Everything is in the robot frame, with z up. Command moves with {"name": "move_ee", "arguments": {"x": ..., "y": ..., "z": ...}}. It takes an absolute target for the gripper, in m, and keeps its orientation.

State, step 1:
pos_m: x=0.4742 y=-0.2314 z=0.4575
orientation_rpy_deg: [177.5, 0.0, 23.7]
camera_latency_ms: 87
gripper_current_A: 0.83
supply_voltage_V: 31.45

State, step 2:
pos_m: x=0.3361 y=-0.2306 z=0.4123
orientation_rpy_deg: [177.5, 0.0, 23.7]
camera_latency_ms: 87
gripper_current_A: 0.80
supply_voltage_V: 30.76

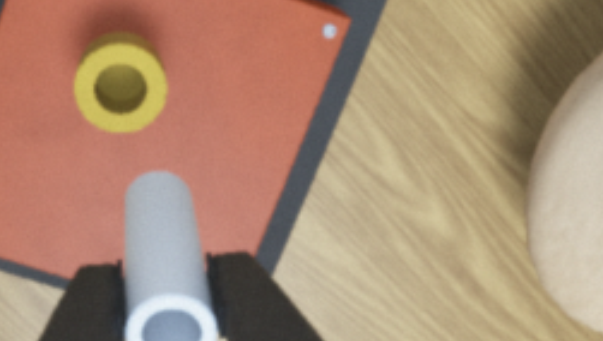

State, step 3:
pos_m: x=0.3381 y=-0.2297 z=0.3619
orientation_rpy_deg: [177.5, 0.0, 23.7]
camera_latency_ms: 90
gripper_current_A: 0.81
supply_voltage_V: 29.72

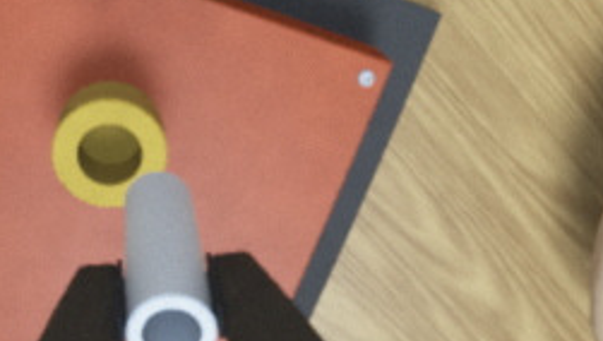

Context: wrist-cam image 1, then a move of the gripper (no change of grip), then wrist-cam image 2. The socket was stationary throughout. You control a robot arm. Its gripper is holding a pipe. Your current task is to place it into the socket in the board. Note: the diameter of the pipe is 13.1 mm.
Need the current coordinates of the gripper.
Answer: x=0.3381 y=-0.2297 z=0.3619

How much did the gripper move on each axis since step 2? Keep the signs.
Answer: x=0.0020 y=0.0009 z=-0.0504
